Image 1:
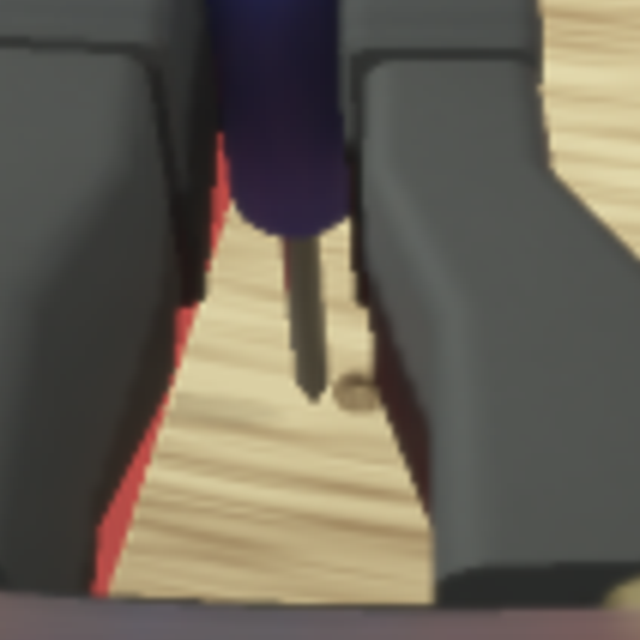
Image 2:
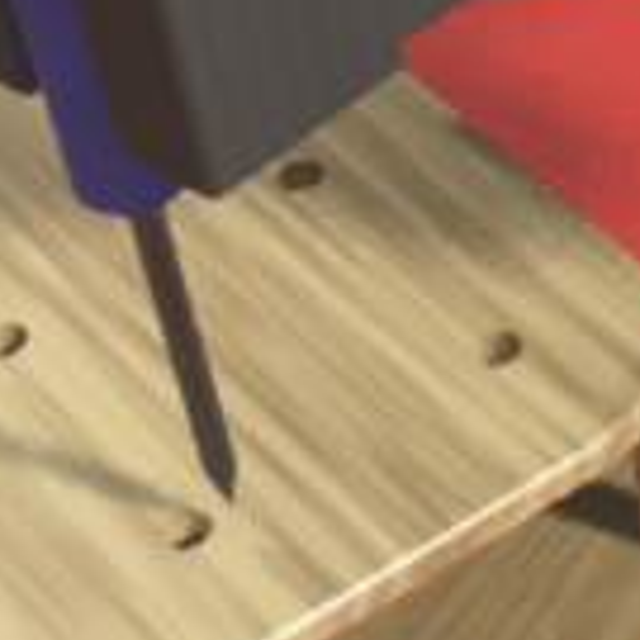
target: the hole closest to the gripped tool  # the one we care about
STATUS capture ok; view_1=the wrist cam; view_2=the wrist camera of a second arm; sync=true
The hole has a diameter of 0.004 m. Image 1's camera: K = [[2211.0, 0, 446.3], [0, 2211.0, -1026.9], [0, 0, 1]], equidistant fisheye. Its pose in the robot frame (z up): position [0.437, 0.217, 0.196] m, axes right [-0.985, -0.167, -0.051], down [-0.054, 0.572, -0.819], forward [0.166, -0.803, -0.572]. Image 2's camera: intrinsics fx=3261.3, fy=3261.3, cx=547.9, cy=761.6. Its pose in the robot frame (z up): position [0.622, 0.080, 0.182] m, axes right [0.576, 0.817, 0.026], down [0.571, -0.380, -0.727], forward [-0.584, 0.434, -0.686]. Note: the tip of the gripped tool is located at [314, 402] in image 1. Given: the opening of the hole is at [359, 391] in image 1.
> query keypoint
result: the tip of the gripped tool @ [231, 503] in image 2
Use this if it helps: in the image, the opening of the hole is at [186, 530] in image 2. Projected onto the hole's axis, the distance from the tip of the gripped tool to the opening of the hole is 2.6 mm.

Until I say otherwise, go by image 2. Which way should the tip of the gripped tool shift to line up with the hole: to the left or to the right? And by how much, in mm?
left, 4 mm
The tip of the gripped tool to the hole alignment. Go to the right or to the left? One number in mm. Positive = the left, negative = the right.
4
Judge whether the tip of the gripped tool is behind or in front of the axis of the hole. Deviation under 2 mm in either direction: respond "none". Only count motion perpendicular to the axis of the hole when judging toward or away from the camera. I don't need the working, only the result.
none
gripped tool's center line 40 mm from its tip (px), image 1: [287, 89]
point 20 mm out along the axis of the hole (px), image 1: [345, 252]
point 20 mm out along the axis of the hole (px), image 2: [122, 322]
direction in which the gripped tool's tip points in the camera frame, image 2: [0.14, 0.66, 0.74]
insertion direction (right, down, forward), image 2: [0.13, 0.64, 0.76]
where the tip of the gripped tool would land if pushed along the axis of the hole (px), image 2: [238, 528]
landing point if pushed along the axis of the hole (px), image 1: [316, 419]
